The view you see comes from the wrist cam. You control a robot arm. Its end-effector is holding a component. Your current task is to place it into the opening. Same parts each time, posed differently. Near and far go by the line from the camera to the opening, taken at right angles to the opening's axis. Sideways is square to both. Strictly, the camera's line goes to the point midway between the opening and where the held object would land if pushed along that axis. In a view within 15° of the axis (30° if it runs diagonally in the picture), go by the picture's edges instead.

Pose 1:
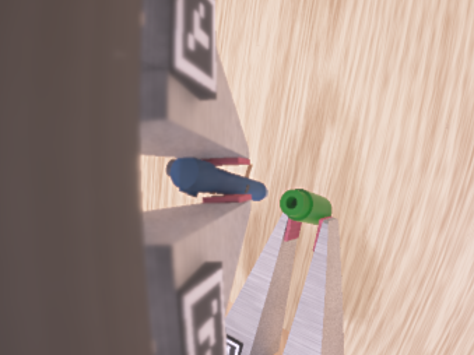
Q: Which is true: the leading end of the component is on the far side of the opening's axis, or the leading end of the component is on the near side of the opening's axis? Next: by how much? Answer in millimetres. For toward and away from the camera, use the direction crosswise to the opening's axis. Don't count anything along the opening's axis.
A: Far side, 3 mm
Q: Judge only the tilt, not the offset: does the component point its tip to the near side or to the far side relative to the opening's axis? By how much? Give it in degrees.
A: Far side, 8.1°
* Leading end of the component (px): (263, 192)

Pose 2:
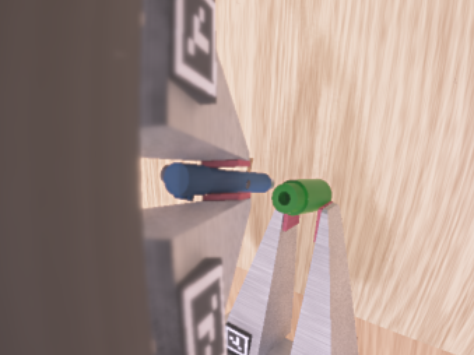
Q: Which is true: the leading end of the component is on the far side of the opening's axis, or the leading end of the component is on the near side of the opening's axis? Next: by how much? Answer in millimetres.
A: Far side, 5 mm
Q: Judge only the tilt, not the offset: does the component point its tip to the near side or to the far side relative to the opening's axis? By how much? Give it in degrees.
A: Far side, 4.3°
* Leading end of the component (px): (269, 183)

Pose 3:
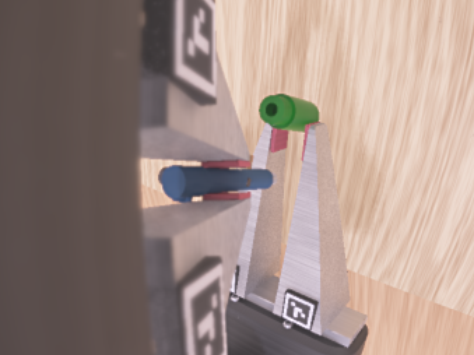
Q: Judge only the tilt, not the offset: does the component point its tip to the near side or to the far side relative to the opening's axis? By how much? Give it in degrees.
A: Far side, 0.4°
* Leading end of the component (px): (272, 178)

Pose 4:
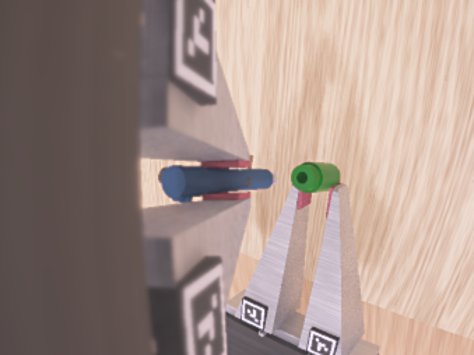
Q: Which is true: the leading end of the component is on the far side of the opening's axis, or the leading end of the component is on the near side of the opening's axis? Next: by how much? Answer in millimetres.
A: 0 mm
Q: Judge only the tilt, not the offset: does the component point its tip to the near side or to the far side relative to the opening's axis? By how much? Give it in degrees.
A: 0.0°
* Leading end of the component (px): (272, 178)

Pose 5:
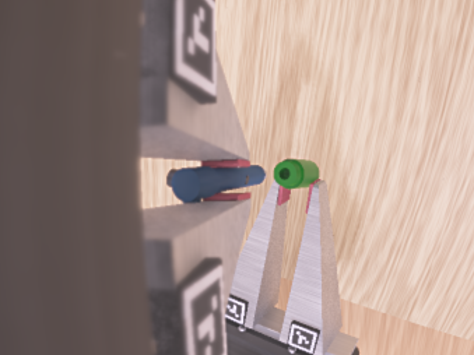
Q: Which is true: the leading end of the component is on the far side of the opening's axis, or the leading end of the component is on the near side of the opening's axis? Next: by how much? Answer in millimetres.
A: Near side, 2 mm
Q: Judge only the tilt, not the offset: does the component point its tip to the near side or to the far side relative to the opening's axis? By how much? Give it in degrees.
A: Far side, 4.0°
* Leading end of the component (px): (261, 174)

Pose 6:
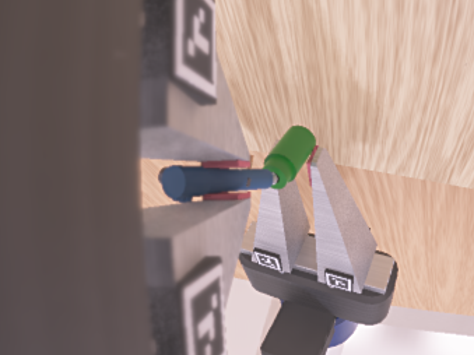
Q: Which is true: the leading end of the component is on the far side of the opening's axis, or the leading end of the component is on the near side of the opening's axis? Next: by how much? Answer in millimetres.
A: Near side, 2 mm
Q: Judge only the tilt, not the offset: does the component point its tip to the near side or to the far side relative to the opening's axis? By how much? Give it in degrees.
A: Far side, 26.5°
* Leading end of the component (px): (272, 178)

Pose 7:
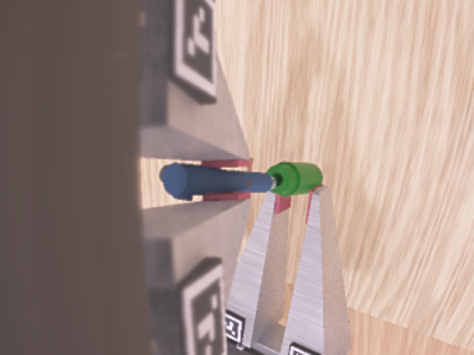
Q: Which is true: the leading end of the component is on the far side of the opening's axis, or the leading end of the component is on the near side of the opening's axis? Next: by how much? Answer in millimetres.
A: 0 mm
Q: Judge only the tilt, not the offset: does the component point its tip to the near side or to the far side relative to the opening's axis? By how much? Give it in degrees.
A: Far side, 1.2°
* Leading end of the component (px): (271, 183)
